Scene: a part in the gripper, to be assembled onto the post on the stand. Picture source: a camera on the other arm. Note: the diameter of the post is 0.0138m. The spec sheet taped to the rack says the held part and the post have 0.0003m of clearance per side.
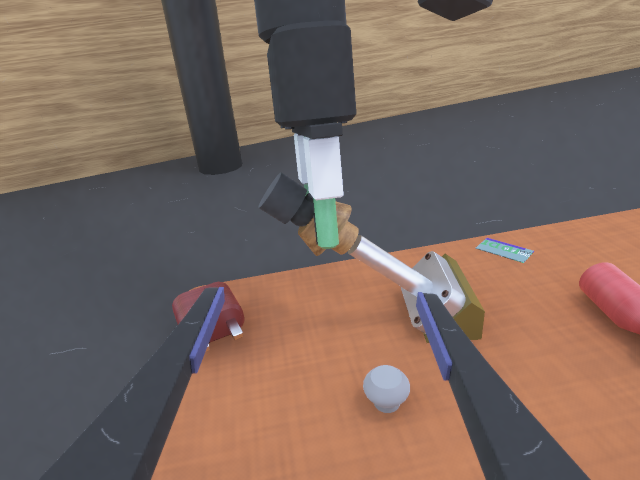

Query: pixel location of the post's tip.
(354, 244)
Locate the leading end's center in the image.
(349, 241)
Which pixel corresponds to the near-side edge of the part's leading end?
(353, 244)
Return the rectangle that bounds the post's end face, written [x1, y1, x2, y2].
[347, 234, 361, 253]
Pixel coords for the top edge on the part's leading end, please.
(357, 227)
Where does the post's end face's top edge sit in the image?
(360, 234)
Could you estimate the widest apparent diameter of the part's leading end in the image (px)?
32
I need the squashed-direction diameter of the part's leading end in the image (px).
11
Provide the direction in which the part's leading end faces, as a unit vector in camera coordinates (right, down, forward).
[0.82, 0.52, 0.25]
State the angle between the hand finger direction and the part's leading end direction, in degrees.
49.8
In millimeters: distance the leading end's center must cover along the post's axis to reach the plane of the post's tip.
4.9 mm
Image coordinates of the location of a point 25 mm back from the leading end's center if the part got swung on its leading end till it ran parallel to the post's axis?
(315, 219)
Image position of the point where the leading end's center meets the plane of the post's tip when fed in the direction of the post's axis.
(355, 245)
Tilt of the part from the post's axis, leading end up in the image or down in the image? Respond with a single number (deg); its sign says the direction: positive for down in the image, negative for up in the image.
0.0
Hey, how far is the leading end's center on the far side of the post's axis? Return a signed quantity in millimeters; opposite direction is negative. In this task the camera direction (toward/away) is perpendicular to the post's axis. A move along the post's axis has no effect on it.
-2.0
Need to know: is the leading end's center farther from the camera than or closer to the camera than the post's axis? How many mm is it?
2.0 mm closer
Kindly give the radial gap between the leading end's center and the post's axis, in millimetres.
2.0
